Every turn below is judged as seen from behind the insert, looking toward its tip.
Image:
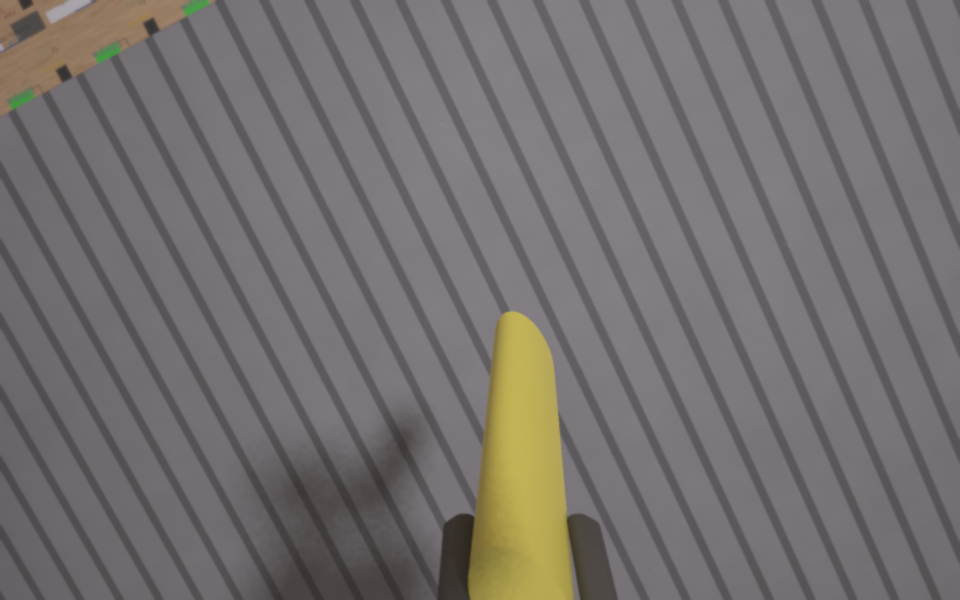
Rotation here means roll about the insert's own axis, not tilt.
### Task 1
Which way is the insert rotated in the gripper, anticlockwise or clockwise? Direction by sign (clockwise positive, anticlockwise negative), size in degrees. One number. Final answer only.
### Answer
-21

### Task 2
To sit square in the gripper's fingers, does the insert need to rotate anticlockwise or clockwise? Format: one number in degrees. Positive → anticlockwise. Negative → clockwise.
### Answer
-21
